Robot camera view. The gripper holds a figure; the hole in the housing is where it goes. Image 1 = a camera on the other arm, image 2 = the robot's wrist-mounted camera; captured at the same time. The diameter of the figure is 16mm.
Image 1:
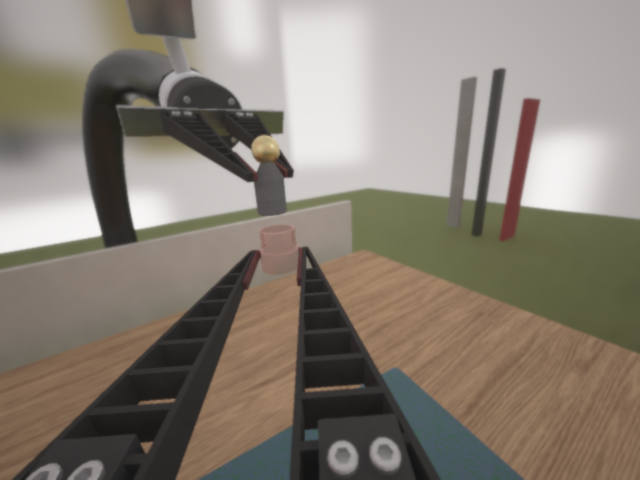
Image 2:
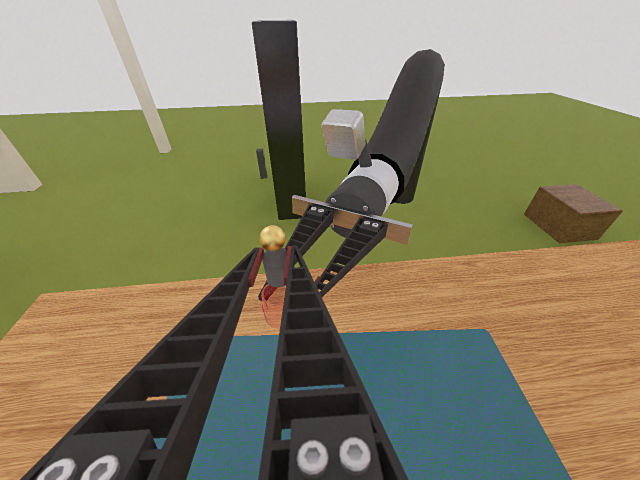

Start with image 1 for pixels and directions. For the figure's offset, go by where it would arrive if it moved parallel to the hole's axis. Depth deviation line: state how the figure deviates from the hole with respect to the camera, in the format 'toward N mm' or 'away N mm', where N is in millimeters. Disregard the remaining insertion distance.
toward 4 mm
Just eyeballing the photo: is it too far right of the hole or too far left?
It's too far left.
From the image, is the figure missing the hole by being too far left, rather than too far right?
Yes
